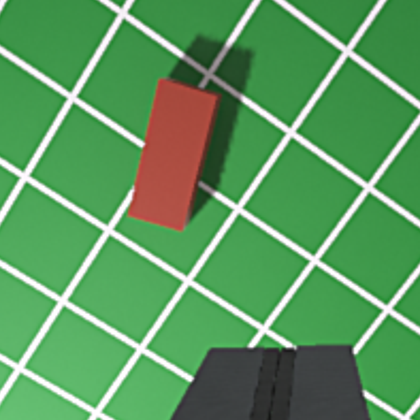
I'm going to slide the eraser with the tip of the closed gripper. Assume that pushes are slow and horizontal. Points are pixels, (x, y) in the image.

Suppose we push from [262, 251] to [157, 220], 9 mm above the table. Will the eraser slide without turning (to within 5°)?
No.
